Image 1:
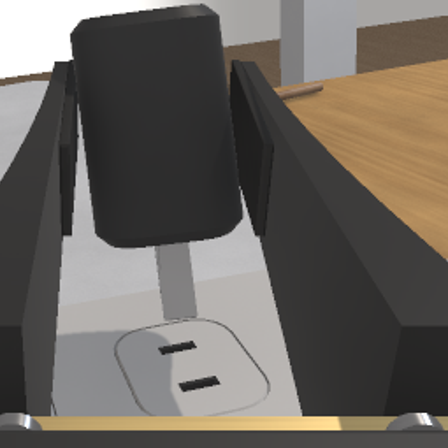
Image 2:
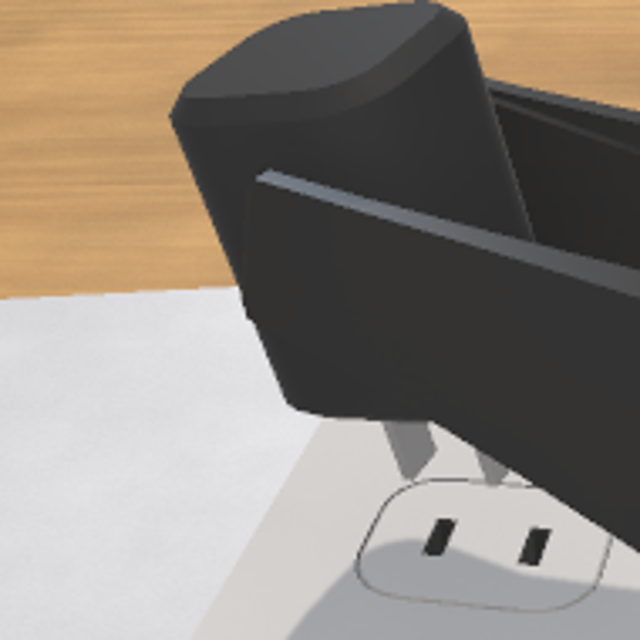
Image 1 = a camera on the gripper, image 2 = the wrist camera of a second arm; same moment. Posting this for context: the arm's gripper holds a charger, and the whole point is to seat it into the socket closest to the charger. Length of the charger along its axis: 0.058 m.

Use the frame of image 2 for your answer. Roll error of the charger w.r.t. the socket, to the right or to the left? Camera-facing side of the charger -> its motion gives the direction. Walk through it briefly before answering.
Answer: Across its lower end, its midline runs from (416, 467) to (510, 474)
Matched to the socket, that would run from (411, 475) to (515, 465)
So it's rolled about 14° to the left
=> Left
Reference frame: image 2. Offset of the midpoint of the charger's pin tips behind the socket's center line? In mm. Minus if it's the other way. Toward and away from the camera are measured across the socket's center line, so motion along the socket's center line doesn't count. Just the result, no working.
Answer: 0.0
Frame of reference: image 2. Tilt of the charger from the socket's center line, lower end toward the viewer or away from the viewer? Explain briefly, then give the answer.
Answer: If it were straight, the charger would be seen about 55° from end-on
It's seen about 58° from end-on
Its upper end leans 58 - 55 = 3° away from the viewer, so its lower end points toward the viewer
=> Toward
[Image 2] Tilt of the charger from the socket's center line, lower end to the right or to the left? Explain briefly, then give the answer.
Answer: Lower end at (462, 470)
50 mm back along its center line: (333, 111)
If it were straight, that would be at (425, 102)
The difference has a component of 93.3 px to the left
At about 9.02 px/mm, that's 93.3 / 9.02 = 10.3 mm
Its upper end leans asin(10.3 / 50) = 12° that way, so its lower end points to the right
=> Right
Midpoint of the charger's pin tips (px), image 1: (178, 307)
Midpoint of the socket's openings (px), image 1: (187, 365)
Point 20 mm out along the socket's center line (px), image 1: (183, 272)
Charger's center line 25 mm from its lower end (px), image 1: (162, 181)
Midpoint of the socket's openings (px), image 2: (486, 541)
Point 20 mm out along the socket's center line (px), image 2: (474, 413)
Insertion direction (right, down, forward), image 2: [0.07, 0.86, 0.51]
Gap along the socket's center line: 11.6 mm
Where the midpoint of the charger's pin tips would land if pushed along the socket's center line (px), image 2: (470, 543)
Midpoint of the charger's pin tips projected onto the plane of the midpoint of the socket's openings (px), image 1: (180, 360)
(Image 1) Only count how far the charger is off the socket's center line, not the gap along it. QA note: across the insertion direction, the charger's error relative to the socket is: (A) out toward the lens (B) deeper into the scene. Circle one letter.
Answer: B
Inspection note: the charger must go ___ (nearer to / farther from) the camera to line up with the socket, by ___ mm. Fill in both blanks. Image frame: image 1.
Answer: Nearer to, 1.7 mm
